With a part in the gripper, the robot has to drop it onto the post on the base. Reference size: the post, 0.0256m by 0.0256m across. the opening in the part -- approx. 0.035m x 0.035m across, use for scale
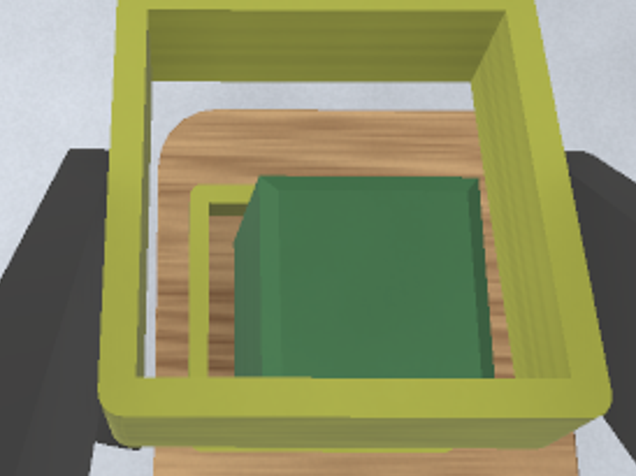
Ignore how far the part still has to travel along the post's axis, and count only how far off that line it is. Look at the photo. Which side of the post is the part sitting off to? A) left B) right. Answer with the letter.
A

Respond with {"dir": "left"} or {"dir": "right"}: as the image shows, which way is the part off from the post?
{"dir": "left"}

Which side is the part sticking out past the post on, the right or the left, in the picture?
left

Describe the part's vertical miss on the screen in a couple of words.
Too far up

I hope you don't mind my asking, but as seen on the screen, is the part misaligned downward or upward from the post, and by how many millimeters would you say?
Upward, 4.5 mm

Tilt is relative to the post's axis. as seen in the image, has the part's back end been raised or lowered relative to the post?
it's been raised.

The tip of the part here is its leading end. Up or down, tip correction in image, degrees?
Up 13°

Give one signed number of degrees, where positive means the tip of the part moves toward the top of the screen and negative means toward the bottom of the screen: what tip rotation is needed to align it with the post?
13
